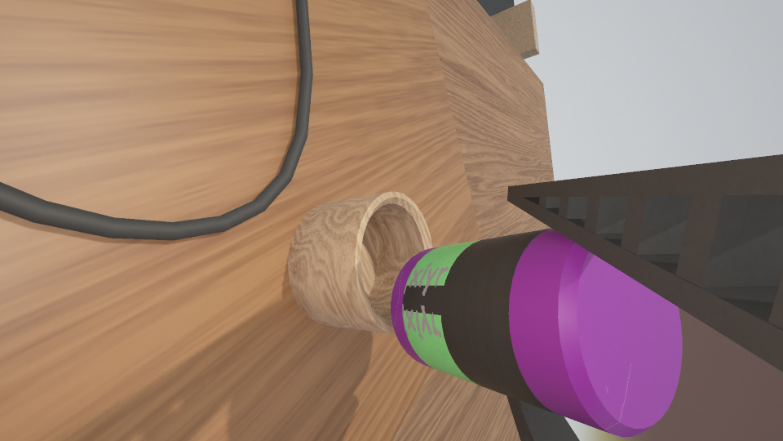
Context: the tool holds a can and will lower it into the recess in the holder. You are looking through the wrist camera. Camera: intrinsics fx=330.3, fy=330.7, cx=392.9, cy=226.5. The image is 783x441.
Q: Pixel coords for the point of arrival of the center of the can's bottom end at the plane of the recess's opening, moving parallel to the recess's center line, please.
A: [414, 303]

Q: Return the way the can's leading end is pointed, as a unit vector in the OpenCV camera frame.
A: [-0.48, 0.15, 0.86]

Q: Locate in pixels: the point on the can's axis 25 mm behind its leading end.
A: [490, 309]

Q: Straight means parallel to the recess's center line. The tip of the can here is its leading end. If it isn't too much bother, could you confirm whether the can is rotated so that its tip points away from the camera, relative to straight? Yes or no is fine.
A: Yes

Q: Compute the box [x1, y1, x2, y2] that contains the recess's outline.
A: [365, 202, 429, 321]

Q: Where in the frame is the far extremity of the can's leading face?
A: [477, 303]

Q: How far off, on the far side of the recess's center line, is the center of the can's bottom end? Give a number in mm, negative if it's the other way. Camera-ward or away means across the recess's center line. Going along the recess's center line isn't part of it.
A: +8.7

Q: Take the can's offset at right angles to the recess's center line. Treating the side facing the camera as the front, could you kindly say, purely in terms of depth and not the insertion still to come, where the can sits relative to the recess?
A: Behind it

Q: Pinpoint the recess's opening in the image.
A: [402, 260]

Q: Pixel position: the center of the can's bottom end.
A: [438, 305]

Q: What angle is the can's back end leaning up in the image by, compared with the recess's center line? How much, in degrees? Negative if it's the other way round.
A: +1

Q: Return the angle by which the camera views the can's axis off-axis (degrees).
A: 37

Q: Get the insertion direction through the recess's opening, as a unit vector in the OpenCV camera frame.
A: [-0.83, 0.08, 0.56]
